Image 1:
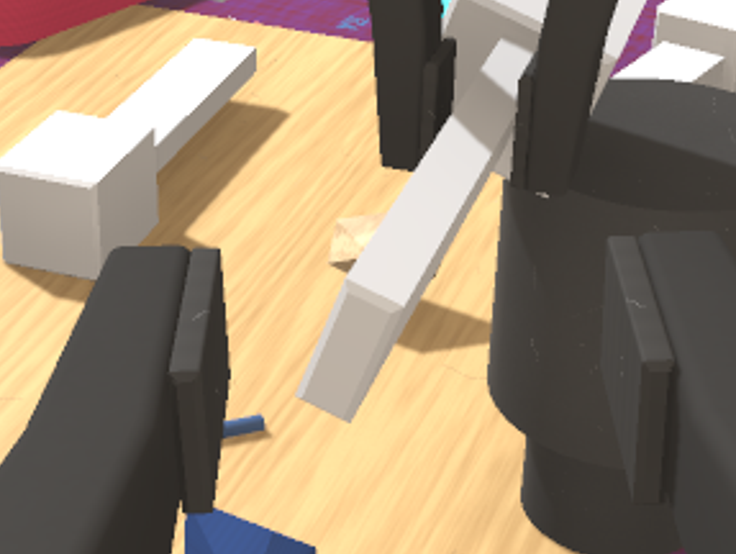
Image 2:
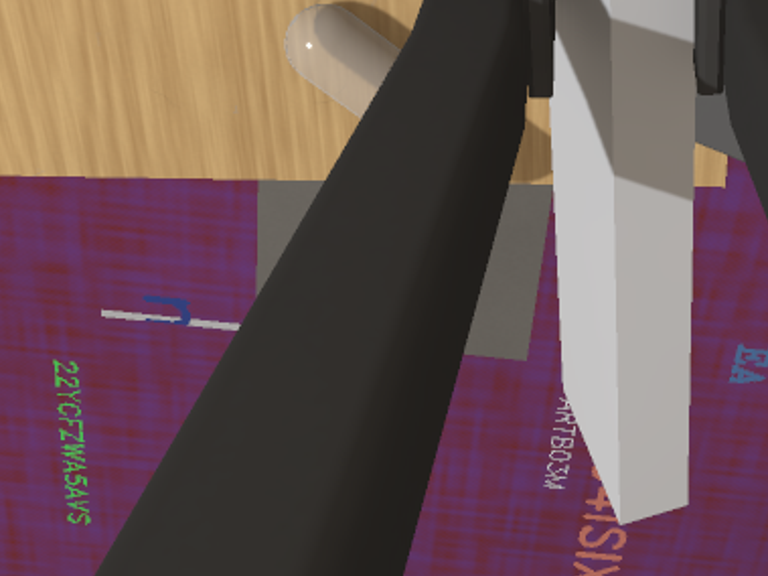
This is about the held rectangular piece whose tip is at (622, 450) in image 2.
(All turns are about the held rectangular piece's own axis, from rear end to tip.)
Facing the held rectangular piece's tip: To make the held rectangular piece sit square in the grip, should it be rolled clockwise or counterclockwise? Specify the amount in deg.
19° counterclockwise

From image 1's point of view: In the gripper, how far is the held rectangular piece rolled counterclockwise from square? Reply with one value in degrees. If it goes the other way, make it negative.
-19

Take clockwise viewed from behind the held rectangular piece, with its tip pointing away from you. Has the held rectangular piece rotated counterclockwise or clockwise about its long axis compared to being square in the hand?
counterclockwise

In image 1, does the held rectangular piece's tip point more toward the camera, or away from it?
toward

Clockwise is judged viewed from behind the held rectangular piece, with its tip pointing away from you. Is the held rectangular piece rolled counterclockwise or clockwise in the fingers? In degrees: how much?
19° counterclockwise
